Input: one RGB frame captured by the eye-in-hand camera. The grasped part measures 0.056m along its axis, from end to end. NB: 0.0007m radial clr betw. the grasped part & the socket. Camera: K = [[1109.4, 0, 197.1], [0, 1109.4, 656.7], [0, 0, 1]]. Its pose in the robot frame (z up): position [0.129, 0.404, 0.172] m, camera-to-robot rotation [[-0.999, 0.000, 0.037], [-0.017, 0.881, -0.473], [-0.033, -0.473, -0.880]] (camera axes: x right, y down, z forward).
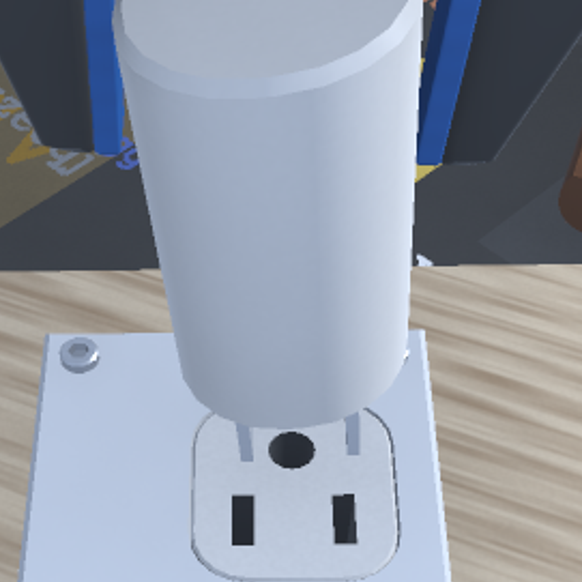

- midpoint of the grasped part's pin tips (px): [299, 407]
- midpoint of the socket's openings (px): [292, 486]
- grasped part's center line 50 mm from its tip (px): [269, 12]
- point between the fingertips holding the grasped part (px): [267, 141]
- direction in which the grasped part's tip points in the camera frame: [0.13, 0.48, 0.87]
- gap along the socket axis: 7.6 mm
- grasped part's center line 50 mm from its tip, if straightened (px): [327, 12]

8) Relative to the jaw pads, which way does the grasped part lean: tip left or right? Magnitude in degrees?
right, 9 degrees

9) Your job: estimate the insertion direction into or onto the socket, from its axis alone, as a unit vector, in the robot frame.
[0.00, 0.00, -1.00]

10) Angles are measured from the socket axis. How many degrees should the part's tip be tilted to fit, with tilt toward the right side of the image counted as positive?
-6°

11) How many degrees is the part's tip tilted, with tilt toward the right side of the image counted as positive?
6°

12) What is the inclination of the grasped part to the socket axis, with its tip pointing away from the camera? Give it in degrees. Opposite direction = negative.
0

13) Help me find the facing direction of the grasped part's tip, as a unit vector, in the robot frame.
[-0.10, 0.01, -1.00]

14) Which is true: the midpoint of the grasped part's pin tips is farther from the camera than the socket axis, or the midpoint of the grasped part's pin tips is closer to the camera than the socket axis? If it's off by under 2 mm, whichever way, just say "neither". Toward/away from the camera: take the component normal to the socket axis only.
farther

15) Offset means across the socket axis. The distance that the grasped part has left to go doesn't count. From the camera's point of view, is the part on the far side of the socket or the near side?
The far side

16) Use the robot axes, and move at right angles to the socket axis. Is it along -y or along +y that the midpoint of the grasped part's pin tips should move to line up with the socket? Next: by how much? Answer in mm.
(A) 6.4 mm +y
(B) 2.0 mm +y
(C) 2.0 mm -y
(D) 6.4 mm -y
A
